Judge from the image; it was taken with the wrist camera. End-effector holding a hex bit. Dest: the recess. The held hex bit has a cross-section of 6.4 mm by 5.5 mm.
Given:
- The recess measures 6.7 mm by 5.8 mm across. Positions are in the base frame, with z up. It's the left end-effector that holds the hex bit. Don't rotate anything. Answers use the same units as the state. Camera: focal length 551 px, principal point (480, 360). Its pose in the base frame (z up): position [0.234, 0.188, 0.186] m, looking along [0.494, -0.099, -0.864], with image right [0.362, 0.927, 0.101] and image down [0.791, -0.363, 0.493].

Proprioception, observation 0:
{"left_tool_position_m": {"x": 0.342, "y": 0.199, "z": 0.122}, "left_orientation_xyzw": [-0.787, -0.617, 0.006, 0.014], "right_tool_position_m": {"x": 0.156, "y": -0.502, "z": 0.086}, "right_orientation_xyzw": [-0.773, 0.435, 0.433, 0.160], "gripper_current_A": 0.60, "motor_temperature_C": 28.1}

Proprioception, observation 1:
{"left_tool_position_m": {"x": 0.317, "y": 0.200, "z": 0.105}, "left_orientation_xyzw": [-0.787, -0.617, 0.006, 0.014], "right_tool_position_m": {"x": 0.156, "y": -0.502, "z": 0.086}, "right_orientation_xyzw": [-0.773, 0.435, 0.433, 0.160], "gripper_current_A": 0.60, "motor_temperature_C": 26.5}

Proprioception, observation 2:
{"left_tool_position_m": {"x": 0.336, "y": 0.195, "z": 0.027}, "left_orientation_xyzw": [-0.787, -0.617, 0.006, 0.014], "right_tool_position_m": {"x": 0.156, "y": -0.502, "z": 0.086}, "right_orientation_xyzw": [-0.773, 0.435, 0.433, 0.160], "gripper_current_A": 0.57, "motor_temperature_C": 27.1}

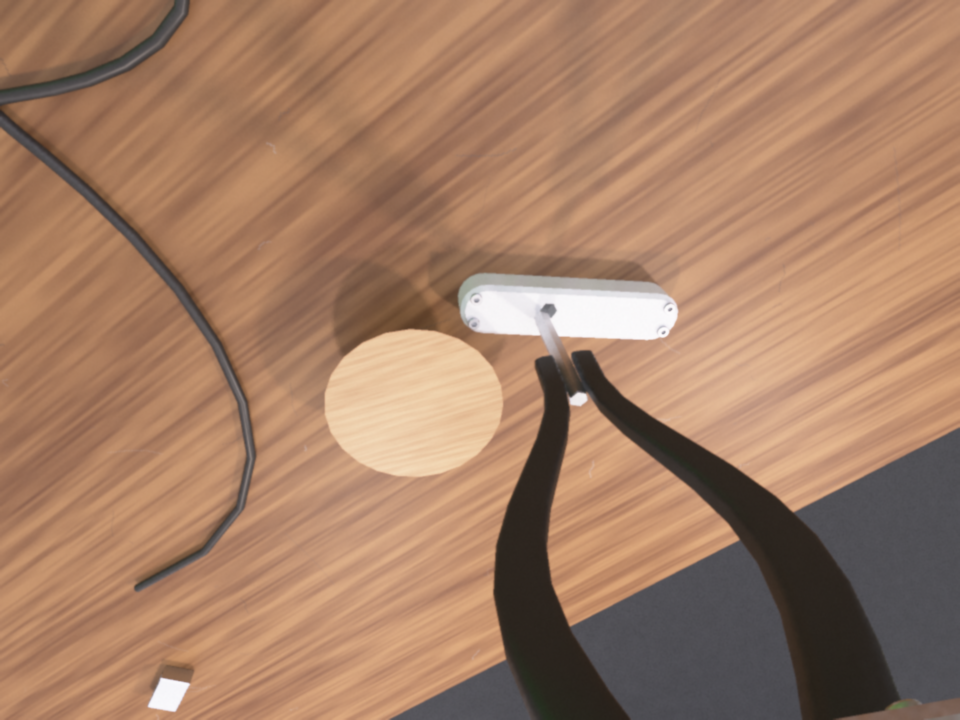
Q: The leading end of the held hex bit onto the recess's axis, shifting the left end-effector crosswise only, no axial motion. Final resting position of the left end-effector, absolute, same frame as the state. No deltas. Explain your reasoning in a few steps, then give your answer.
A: Now at {"x": 0.336, "y": 0.195, "z": 0.027}
Move by {"x": -0.001, "y": 0.004, "z": 0.000}
x: 0.336 - 0.001 = 0.335
y: 0.195 + 0.004 = 0.199
z: 0.027 + 0.000 = 0.027
Answer: {"x": 0.335, "y": 0.199, "z": 0.027}
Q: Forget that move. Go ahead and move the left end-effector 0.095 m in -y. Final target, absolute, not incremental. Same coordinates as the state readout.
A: {"x": 0.336, "y": 0.100, "z": 0.027}
